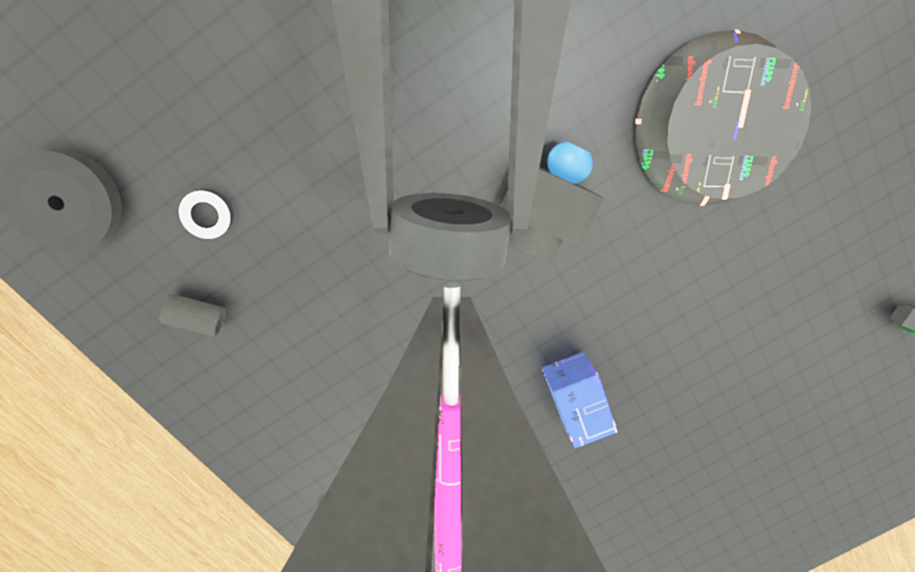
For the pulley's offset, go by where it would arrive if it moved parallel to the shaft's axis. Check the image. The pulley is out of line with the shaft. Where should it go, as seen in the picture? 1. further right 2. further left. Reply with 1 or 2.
1

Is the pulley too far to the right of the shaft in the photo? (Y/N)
N

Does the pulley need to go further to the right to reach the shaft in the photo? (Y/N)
Y

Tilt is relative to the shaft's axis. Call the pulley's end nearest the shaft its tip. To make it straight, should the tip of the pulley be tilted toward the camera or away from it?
The tip should be tilted 7° toward the camera.

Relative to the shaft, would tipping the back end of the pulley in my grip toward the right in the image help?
No

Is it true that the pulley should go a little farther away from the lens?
Yes

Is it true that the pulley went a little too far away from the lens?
No
